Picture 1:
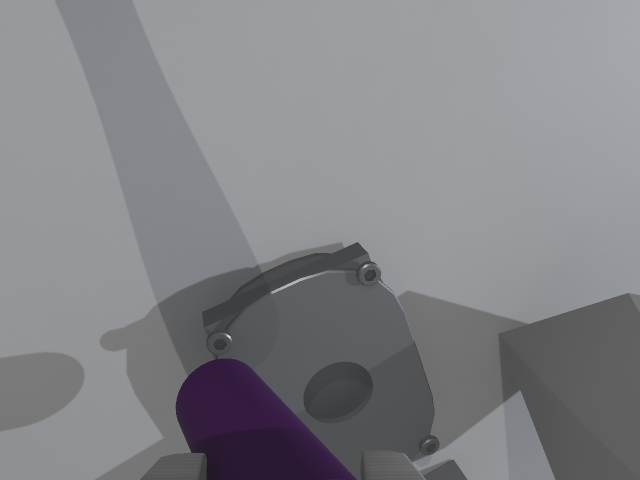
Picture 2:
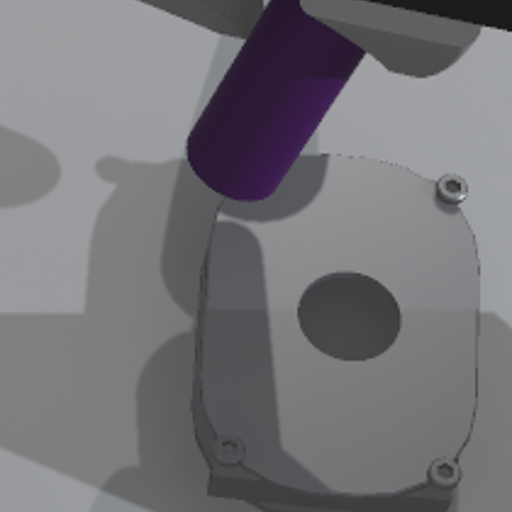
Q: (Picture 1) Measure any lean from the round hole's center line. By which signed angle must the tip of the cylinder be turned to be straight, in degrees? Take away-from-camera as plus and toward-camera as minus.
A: -10°
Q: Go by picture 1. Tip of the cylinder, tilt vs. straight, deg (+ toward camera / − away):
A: -10°
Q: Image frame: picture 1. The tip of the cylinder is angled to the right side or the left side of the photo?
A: It is angled to the left side.
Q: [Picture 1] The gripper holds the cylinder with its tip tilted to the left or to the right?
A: The tip is tilted to the left.
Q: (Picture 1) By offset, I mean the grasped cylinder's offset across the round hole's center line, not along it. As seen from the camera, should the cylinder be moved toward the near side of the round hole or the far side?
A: far
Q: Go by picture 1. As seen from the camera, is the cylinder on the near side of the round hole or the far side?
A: near
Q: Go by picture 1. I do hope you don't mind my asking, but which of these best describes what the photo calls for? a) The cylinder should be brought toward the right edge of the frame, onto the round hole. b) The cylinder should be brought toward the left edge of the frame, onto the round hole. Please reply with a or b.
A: a
